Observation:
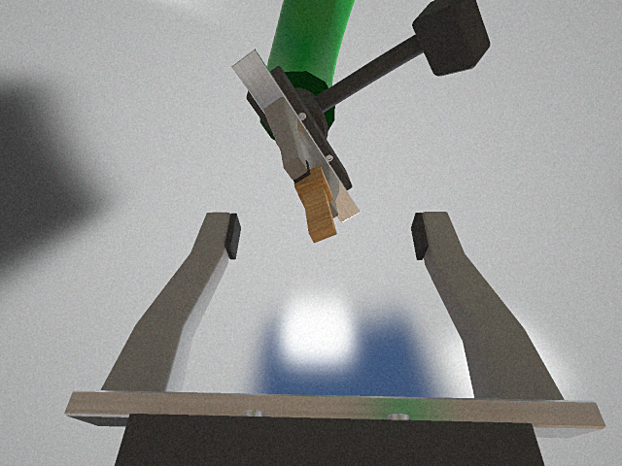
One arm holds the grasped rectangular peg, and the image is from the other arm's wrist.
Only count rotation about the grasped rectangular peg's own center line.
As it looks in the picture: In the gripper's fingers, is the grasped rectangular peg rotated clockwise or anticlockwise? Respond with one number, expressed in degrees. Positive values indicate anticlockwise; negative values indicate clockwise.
-10
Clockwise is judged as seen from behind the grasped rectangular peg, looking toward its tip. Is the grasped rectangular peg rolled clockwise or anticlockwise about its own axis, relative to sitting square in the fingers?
Anticlockwise
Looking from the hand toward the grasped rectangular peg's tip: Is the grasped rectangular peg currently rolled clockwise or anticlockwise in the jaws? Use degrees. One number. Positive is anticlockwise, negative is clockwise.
10
